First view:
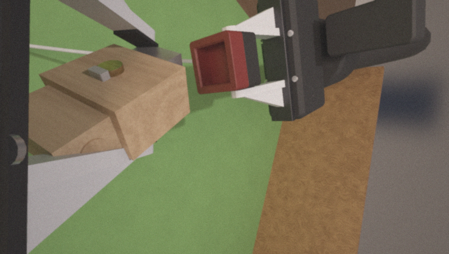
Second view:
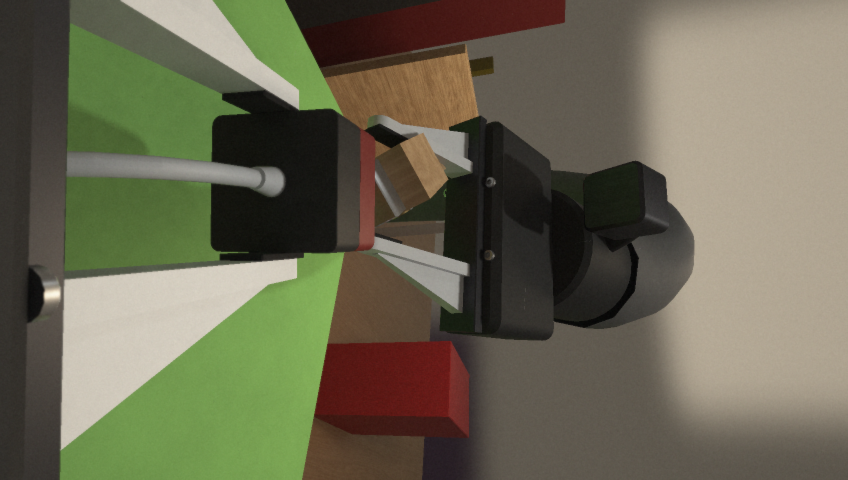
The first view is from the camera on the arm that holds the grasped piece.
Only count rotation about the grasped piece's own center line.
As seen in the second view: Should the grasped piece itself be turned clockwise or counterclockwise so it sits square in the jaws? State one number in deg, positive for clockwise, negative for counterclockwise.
24.0
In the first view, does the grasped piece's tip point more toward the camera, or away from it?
Away
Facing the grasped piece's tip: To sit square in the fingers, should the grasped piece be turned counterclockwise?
No
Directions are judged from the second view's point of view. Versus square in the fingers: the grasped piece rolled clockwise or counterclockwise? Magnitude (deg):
24.0 degrees counterclockwise
